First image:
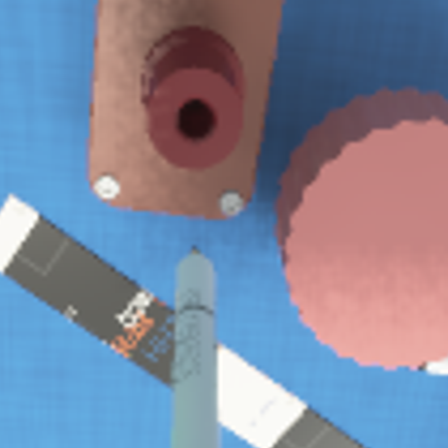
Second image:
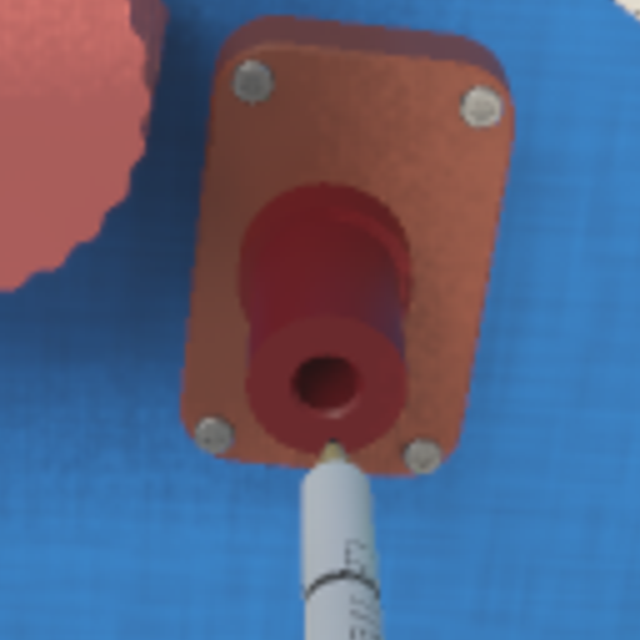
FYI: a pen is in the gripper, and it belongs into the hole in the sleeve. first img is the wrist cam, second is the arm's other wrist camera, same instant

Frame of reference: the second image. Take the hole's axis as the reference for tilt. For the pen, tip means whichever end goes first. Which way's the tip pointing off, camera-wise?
Away from the camera.
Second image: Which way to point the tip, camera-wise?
Toward the camera.
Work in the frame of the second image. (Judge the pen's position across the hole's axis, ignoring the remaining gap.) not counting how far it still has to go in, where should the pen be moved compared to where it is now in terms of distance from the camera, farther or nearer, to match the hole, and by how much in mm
farther, 14.9 mm
